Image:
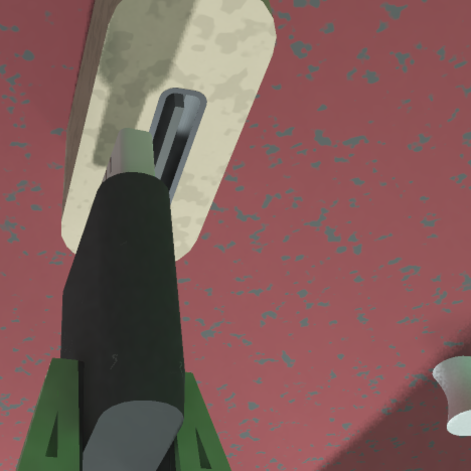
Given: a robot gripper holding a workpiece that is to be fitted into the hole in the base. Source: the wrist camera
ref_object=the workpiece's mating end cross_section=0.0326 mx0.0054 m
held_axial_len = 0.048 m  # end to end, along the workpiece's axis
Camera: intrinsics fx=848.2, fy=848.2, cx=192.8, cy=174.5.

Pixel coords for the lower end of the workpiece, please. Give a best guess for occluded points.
[112, 199]
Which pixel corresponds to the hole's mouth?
[161, 165]
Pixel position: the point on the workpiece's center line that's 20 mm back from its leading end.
[113, 293]
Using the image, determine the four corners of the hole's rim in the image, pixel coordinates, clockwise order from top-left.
[168, 91], [202, 97], [156, 227], [126, 224]
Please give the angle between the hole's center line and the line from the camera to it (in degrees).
44
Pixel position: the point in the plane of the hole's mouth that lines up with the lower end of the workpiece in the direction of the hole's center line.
[112, 162]
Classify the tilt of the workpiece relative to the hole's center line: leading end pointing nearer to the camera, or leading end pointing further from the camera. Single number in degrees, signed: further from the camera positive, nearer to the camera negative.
1
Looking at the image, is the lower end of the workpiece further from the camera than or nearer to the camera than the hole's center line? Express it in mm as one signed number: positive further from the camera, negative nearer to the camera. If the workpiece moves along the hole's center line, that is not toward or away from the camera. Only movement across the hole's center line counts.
-1
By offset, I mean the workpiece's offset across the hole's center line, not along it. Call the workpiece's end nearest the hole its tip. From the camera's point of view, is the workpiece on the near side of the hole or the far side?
The near side.
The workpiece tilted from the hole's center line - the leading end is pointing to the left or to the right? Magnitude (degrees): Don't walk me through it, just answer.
1 degree left
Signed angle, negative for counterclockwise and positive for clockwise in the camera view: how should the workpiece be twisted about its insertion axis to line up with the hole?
-3°
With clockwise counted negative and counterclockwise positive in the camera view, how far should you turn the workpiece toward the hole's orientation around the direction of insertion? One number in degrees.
+3°
